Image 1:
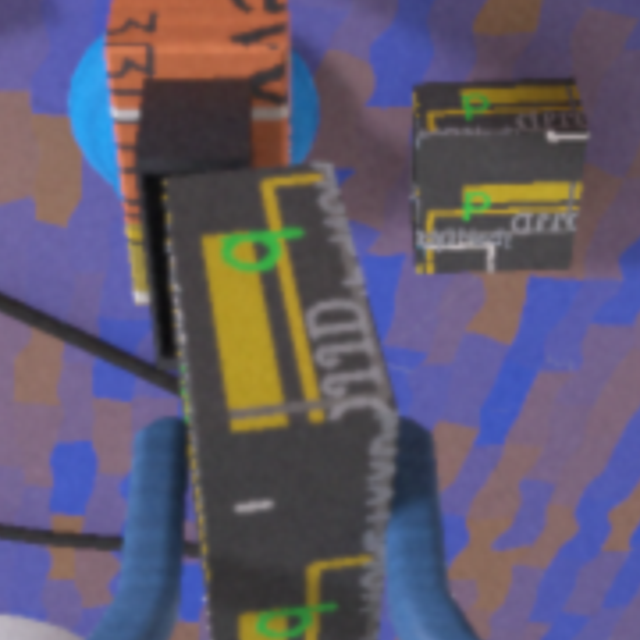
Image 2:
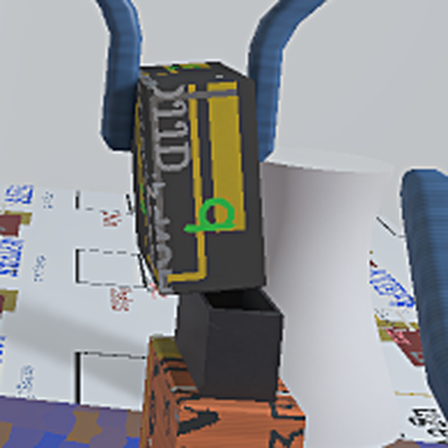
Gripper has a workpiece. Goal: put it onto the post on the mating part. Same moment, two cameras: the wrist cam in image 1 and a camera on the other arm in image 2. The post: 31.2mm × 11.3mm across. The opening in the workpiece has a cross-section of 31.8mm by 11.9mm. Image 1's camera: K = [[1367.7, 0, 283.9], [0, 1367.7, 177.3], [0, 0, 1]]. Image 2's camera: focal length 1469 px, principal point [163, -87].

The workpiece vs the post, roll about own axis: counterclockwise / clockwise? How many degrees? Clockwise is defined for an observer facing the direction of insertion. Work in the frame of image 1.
clockwise, 1°

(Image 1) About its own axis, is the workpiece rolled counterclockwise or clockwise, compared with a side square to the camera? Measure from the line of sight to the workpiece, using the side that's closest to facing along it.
clockwise

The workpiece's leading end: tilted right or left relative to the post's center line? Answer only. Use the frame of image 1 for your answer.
left

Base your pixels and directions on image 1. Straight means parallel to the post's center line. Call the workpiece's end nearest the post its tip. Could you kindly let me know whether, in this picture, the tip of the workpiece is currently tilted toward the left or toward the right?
The tip is tilted toward the left.
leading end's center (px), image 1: [250, 297]
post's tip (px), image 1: [199, 271]
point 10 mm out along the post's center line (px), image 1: [194, 343]
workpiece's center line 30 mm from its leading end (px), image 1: [296, 546]
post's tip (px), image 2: [229, 288]
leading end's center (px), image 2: [197, 265]
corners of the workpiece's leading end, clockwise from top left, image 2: [136, 246], [229, 239], [266, 287], [159, 296]
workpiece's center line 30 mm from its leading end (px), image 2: [186, 77]
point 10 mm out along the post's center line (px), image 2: [235, 225]
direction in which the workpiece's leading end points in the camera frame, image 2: [0.06, 1.00, -0.02]
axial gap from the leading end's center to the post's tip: 3.2 mm
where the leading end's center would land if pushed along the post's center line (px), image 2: [195, 285]
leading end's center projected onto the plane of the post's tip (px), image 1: [251, 275]
